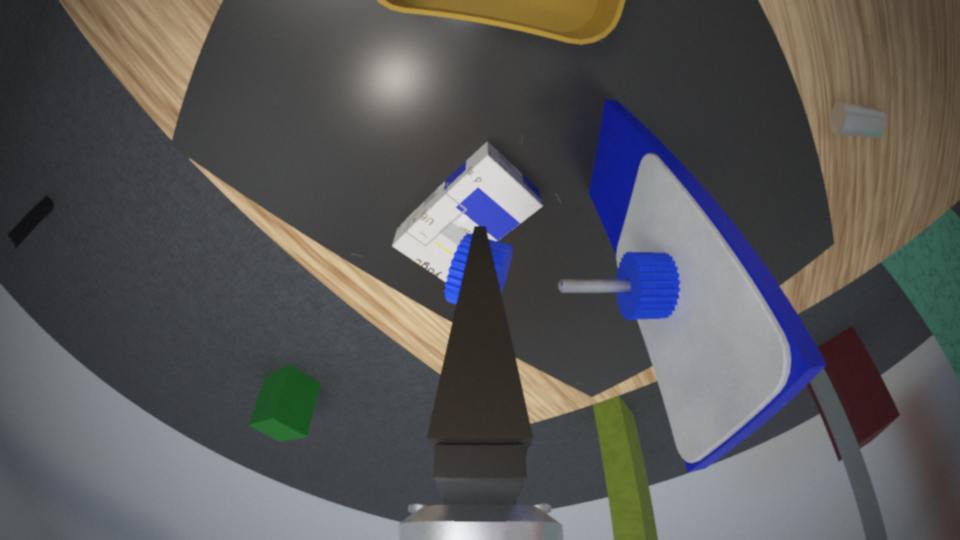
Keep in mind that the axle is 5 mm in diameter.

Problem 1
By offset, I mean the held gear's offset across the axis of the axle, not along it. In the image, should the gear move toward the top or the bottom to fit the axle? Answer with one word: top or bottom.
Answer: bottom
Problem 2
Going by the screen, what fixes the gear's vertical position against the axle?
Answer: Bring it lower
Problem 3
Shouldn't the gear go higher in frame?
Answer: No
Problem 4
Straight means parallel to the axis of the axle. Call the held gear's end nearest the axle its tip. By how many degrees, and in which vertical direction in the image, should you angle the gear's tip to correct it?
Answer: 17° up
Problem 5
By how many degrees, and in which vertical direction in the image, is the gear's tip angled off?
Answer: 17° down
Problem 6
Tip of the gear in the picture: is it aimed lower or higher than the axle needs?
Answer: lower
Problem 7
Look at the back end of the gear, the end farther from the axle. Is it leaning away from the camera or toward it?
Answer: Away
